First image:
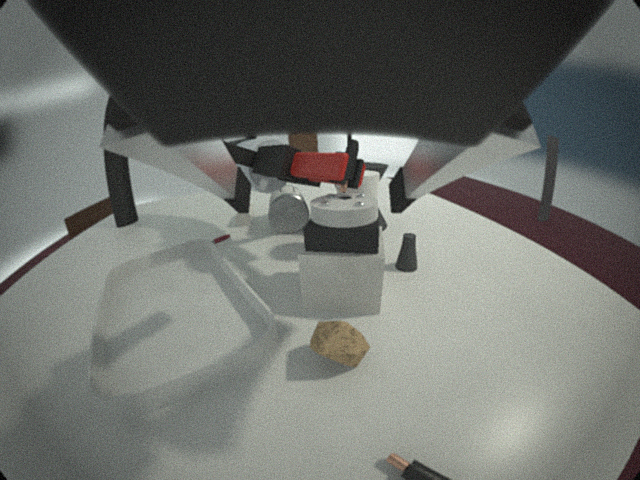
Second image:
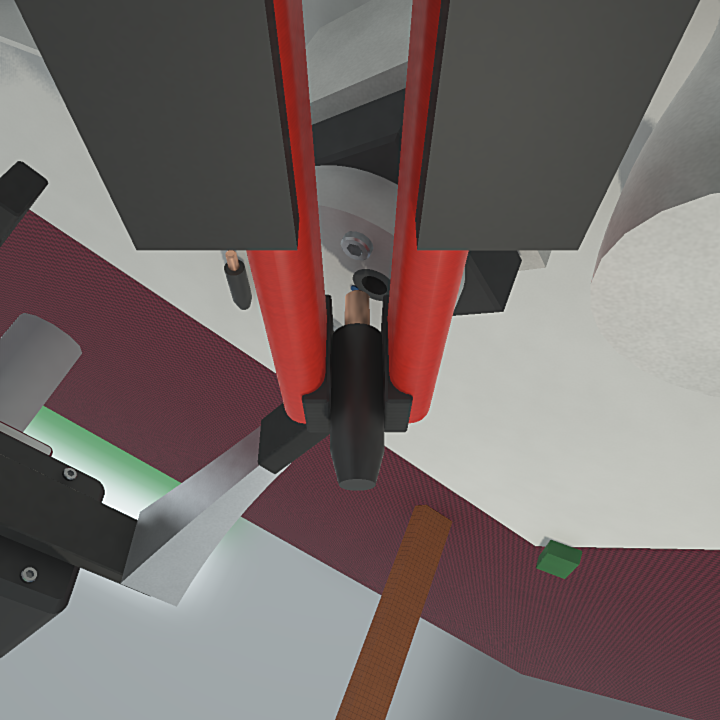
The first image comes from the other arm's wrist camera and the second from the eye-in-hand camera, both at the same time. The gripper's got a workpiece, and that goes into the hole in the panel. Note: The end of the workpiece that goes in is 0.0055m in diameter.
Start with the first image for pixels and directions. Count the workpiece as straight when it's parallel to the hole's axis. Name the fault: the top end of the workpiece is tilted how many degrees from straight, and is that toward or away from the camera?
17 degrees away from the camera
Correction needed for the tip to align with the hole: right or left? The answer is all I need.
Right
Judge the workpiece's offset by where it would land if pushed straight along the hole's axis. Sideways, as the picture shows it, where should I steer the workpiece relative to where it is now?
Further right
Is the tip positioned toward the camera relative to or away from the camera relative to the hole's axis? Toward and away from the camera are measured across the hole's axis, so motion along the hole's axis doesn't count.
Toward
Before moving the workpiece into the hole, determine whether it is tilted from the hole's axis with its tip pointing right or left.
Left
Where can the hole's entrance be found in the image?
[345, 197]
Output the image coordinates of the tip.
[342, 192]
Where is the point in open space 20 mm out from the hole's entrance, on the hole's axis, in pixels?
[344, 173]
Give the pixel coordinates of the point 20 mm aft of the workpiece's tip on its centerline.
[348, 168]
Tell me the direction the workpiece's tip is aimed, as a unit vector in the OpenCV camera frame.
[-0.23, 0.96, 0.13]
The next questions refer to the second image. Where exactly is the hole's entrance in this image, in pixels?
[374, 285]
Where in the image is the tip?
[357, 295]
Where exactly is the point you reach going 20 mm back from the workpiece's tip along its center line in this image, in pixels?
[357, 373]
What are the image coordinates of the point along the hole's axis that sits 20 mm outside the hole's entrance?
[339, 355]
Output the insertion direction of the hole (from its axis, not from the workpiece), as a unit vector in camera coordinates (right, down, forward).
[0.38, -0.80, 0.45]
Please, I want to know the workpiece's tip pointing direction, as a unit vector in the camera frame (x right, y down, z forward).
[0.00, -0.87, 0.48]
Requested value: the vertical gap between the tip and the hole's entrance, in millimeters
4.8
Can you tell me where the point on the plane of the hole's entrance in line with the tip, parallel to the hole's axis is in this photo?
[365, 279]
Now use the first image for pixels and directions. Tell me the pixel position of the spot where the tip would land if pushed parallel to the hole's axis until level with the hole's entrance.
[342, 198]
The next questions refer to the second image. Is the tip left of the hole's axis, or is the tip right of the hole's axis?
Left
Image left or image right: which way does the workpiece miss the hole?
Image left
